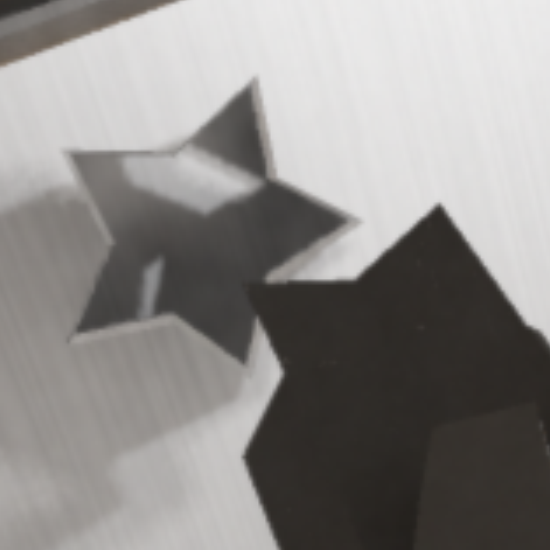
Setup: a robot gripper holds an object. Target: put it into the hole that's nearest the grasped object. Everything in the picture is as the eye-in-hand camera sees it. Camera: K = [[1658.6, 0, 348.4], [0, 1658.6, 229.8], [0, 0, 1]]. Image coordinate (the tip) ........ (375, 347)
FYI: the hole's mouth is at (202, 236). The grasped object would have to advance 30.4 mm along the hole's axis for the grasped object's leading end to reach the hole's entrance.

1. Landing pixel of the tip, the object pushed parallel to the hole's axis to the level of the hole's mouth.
(291, 253)

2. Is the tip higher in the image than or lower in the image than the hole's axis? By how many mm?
4 mm lower

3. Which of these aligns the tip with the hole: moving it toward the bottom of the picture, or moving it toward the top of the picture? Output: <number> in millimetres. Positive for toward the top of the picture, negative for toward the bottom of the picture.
+4

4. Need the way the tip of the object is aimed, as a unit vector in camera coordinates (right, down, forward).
[-0.29, -0.48, 0.83]

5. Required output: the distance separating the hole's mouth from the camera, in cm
21.1 cm

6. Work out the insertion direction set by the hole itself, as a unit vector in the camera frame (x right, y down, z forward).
[-0.35, -0.34, 0.88]

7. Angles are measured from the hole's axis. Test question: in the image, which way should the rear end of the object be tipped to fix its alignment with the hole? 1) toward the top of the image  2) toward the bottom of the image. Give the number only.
1

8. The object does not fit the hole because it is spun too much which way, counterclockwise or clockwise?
counterclockwise

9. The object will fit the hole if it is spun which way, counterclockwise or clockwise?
clockwise
